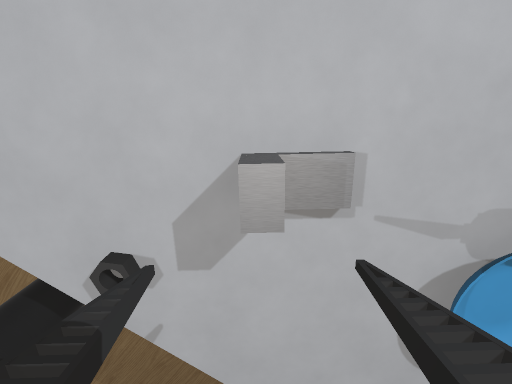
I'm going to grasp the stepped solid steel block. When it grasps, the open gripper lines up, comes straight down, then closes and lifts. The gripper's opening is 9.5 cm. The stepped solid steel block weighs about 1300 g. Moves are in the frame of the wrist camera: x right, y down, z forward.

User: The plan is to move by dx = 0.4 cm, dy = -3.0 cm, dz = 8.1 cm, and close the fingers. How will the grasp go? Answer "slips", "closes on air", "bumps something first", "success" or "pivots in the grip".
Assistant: success

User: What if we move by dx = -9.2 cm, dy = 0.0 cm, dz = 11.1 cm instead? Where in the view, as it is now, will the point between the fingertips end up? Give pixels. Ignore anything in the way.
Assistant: (156, 230)

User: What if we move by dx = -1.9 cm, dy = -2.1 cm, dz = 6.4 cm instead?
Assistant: (229, 212)
